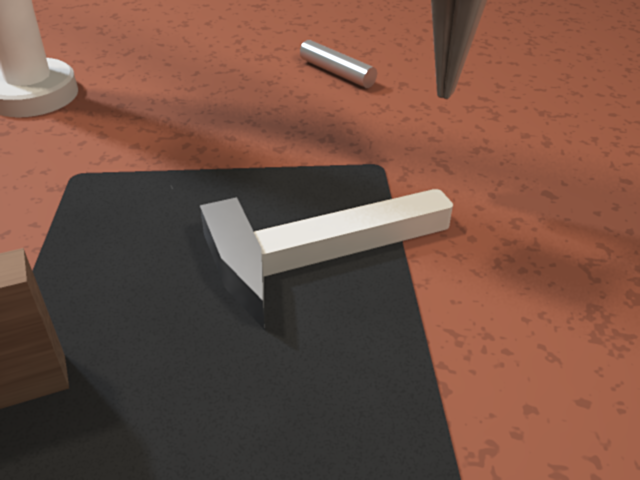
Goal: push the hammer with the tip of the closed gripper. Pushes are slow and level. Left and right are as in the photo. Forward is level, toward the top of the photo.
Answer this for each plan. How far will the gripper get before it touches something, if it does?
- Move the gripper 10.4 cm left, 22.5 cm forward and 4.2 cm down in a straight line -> All the way
